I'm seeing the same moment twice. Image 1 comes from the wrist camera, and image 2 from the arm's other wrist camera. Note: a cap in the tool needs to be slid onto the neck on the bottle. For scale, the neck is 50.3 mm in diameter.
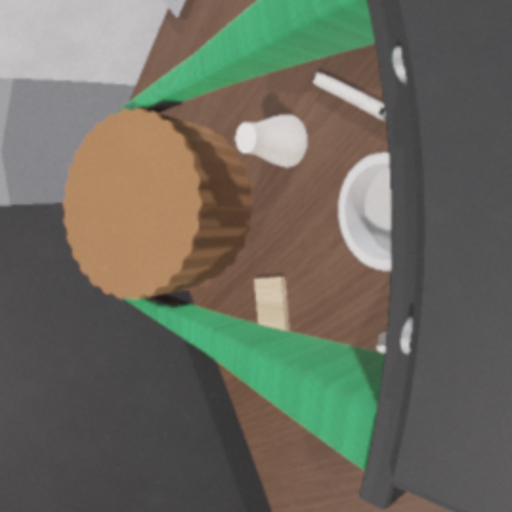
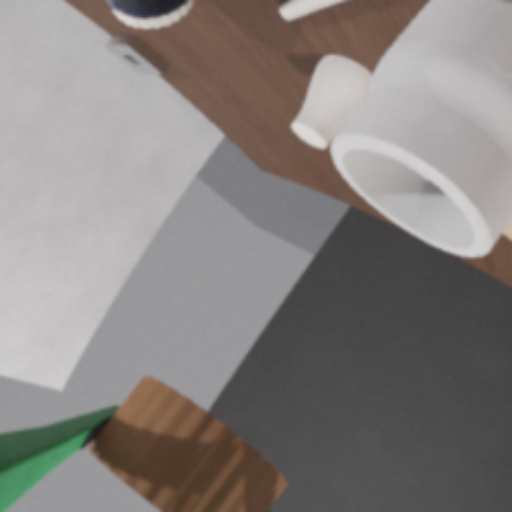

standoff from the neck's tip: 88.0 mm
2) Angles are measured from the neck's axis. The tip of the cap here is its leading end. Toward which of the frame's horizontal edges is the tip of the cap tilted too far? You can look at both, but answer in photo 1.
Toward the bottom edge
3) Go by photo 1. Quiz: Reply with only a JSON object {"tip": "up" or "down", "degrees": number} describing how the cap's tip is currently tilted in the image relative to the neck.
{"tip": "down", "degrees": 3}
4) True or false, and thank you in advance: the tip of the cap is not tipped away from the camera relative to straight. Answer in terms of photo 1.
False
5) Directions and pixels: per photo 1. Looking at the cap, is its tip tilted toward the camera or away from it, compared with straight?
away
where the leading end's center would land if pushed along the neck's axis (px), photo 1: (335, 199)
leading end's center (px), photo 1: (180, 206)
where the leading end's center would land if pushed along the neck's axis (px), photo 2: (371, 207)
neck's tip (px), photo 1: (381, 211)
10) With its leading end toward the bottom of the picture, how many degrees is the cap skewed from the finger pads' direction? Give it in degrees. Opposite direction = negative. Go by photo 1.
+4
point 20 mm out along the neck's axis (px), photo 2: (367, 257)
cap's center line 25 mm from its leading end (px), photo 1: (130, 203)
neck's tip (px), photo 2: (408, 200)
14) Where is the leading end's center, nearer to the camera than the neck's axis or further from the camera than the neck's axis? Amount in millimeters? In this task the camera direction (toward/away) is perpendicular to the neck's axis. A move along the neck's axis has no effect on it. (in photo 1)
further, 25.5 mm
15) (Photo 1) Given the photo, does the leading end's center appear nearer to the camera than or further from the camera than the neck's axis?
further
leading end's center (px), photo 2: (214, 431)
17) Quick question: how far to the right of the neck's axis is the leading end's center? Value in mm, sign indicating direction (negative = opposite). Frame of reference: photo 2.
-7.4
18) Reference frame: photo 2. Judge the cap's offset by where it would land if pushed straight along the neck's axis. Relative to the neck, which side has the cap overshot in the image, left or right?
Left
